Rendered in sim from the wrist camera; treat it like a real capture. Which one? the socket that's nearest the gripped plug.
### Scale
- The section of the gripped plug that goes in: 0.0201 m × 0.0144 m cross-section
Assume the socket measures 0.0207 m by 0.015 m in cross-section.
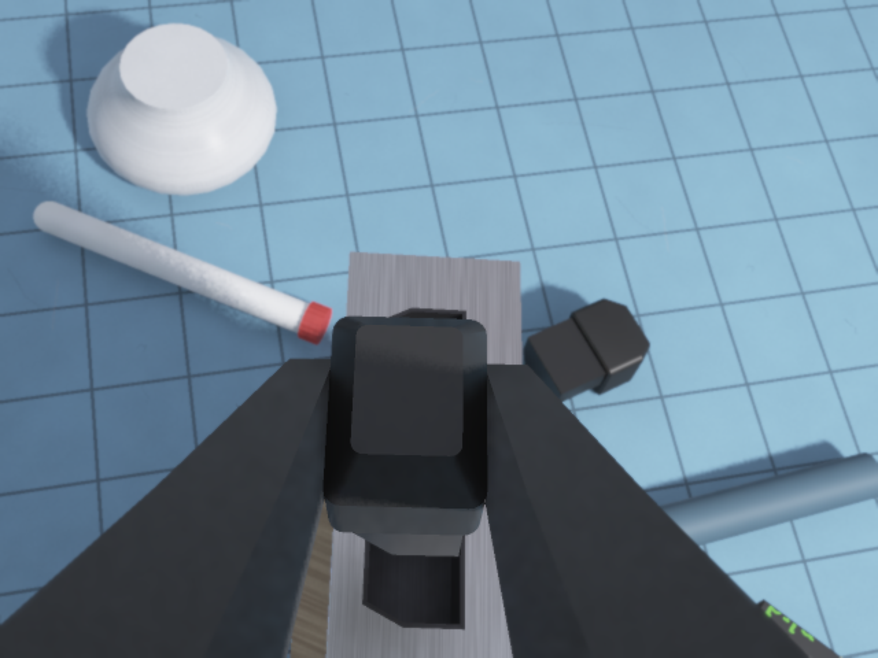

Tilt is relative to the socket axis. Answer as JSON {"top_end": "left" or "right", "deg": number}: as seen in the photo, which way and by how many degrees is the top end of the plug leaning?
{"top_end": "left", "deg": 3}
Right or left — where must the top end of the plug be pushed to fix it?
It must be pushed to the right.
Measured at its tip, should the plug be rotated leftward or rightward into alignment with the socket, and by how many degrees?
Leftward, 3°
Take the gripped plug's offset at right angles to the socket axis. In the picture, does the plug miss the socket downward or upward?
It misses upward in the picture.
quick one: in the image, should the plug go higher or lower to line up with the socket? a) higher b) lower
b
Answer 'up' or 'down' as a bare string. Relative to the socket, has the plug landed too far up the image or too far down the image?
up
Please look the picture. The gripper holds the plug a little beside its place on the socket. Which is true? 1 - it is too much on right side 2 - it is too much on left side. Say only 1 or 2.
2
